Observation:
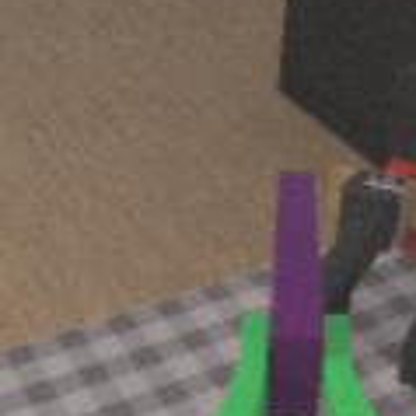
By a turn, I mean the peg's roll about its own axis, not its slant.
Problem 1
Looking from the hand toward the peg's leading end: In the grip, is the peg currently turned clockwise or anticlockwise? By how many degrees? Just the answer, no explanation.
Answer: Clockwise, 5.0 degrees
